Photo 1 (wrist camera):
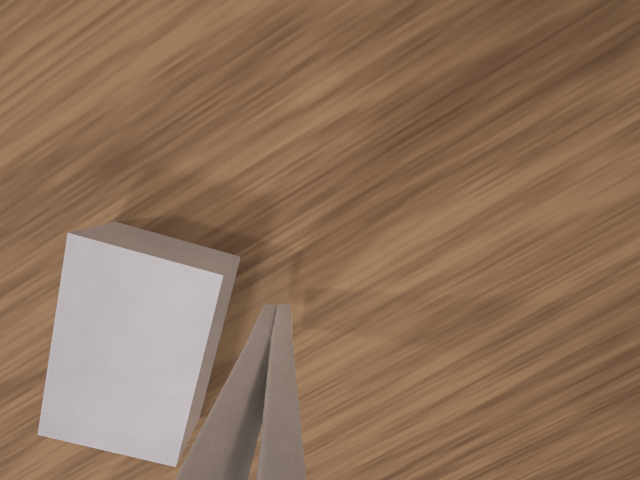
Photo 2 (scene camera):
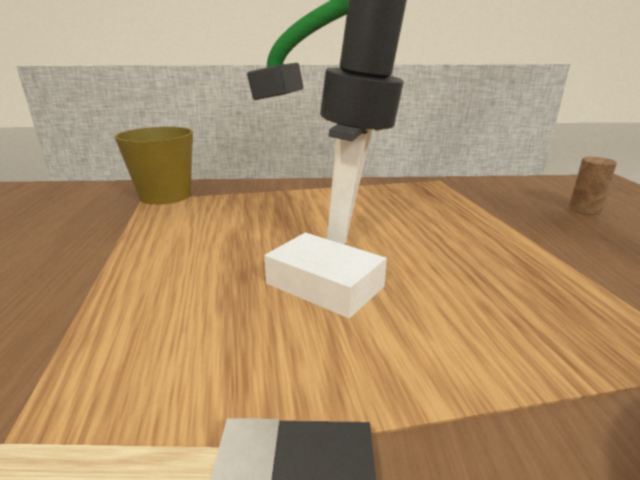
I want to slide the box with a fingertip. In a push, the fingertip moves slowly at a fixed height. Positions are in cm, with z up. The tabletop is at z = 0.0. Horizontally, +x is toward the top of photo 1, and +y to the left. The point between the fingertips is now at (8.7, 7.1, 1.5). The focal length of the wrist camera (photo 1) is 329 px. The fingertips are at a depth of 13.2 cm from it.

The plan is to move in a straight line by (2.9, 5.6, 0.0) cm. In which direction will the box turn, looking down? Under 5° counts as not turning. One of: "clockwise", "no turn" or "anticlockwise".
anticlockwise
